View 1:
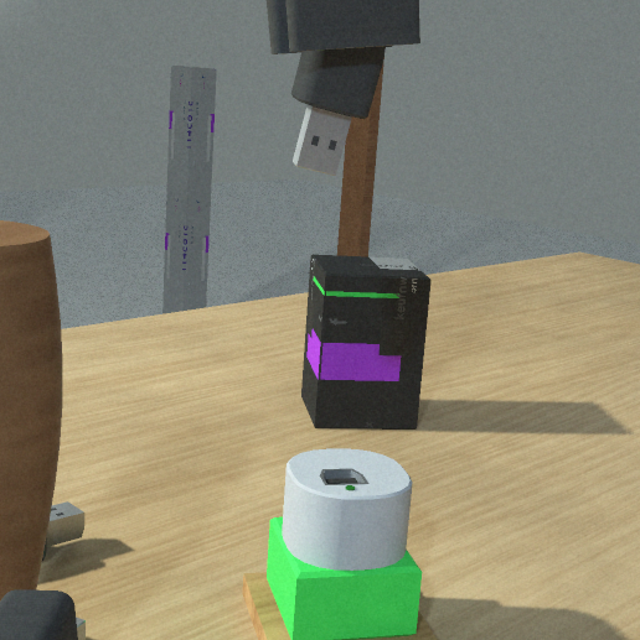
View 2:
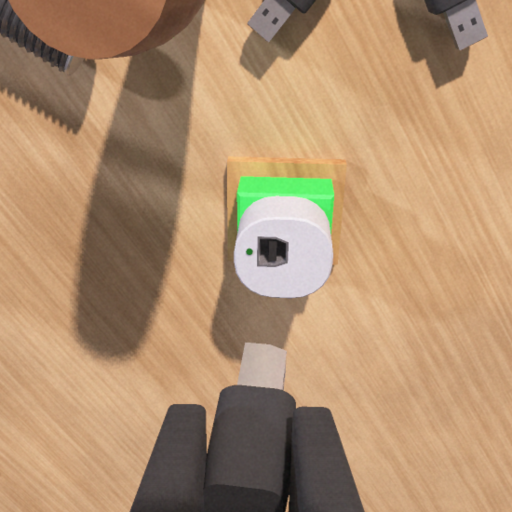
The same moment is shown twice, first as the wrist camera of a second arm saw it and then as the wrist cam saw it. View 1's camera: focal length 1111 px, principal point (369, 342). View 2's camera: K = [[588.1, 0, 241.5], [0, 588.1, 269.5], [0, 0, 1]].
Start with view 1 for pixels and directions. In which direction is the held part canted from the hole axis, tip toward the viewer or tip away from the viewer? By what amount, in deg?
1° away

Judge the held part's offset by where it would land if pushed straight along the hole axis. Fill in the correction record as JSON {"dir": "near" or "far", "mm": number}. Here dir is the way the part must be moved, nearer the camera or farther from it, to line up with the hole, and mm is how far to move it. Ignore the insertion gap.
{"dir": "far", "mm": 2.5}

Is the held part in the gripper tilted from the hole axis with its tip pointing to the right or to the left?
Left

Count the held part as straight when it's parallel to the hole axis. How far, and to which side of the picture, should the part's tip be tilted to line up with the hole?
11° to the right

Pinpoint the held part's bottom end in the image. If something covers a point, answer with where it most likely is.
(312, 168)

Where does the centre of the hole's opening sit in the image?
(342, 476)

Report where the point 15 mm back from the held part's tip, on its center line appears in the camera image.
(332, 92)

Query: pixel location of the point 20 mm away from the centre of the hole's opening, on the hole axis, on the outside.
(349, 387)

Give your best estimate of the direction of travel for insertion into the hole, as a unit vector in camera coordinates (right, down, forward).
[-0.08, 0.96, 0.25]

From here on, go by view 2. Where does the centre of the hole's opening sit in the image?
(272, 252)

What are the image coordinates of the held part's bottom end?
(265, 358)

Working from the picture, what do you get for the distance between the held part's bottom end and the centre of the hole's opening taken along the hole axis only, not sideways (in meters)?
0.0649

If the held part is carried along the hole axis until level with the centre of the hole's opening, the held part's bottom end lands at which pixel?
(274, 216)

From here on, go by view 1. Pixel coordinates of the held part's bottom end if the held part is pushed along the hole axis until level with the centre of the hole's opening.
(291, 477)
